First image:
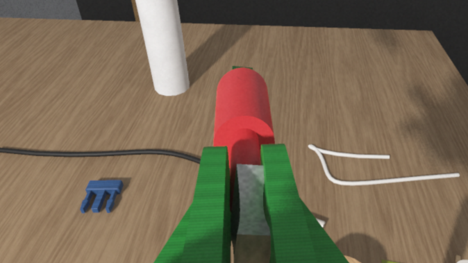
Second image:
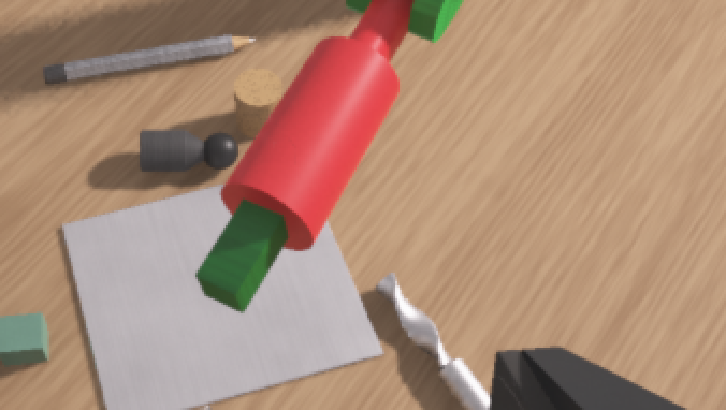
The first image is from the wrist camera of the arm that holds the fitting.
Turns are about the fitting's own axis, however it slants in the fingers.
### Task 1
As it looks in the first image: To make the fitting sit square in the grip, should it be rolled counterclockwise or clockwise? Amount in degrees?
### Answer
Counterclockwise, 8°
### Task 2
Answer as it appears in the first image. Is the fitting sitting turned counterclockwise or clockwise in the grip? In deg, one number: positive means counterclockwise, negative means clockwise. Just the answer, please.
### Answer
-8
